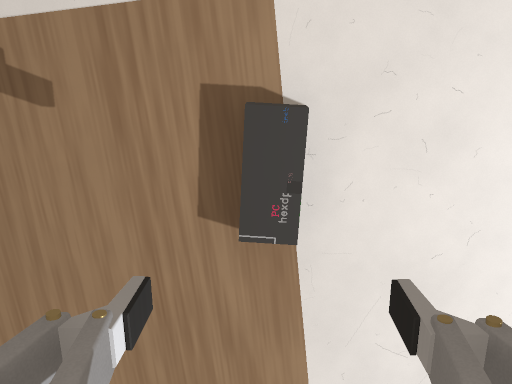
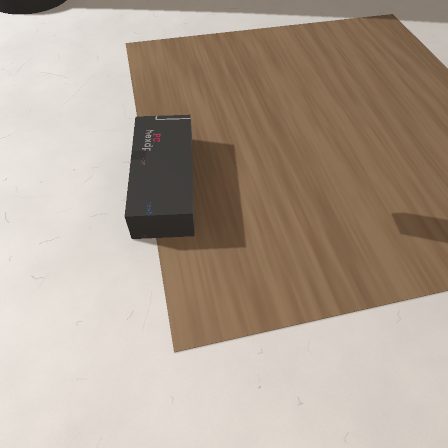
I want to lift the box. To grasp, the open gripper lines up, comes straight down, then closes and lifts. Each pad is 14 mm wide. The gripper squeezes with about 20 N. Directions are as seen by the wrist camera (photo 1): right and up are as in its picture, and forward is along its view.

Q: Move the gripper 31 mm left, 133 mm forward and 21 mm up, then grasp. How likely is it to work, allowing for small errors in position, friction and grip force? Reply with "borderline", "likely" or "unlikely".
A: unlikely

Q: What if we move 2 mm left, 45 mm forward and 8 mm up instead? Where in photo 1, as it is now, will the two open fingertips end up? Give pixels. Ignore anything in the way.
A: [169, 255] and [356, 257]

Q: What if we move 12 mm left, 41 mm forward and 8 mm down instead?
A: [149, 287] and [339, 290]

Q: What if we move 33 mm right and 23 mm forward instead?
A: [238, 280] and [448, 283]

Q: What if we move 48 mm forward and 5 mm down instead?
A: [175, 279] and [359, 282]
